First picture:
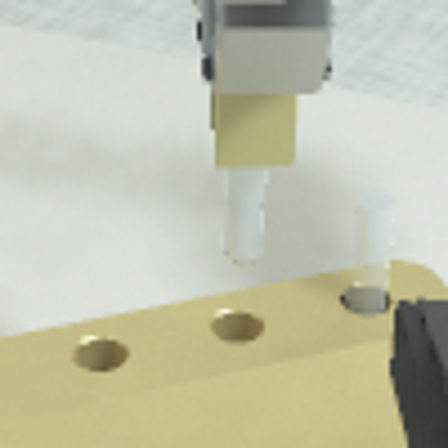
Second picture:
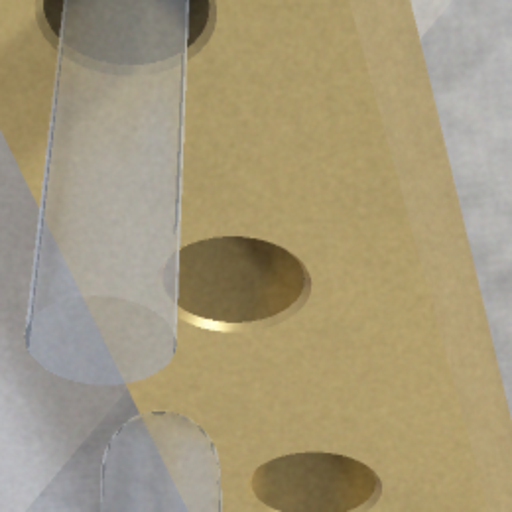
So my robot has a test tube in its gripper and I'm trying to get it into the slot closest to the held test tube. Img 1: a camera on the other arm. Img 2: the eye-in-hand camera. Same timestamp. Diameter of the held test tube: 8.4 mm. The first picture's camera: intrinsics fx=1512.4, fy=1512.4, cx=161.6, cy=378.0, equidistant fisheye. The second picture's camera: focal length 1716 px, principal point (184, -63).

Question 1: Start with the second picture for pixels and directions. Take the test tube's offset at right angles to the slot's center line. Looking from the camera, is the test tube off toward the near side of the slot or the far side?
Near side
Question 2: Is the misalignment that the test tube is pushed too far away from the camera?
No
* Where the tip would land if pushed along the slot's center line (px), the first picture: (240, 310)
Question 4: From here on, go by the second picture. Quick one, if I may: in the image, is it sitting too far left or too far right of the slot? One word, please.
left
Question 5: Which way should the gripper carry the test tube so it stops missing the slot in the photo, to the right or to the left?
It should carry it to the right.
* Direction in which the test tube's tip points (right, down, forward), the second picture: [-0.01, -0.66, 0.75]
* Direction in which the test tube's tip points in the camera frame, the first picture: [0.00, 0.74, 0.67]
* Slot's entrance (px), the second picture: (233, 285)
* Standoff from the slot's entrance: 13.0 mm
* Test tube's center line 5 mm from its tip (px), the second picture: (160, 483)
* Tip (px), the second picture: (160, 420)
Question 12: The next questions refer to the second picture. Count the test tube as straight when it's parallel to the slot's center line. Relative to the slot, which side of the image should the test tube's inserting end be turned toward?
Right
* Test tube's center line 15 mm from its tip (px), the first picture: (244, 204)
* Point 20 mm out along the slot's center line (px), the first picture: (239, 248)
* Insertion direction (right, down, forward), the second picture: [0.03, -0.67, 0.75]
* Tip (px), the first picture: (241, 261)
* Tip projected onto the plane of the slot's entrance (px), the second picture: (167, 274)
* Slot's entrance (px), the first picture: (236, 325)
